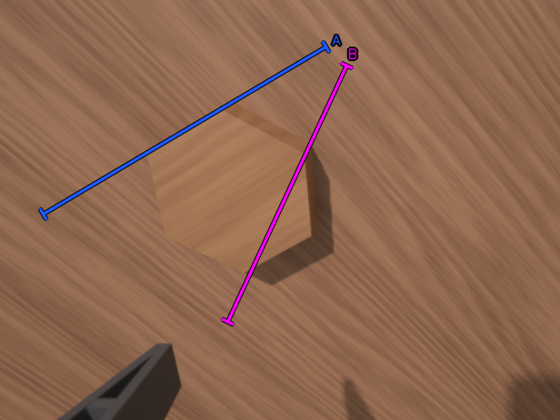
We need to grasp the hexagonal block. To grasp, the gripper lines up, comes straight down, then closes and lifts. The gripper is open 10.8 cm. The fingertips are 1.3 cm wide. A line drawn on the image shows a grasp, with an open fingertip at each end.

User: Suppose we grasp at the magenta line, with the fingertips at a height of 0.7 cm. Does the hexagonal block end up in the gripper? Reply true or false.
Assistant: true
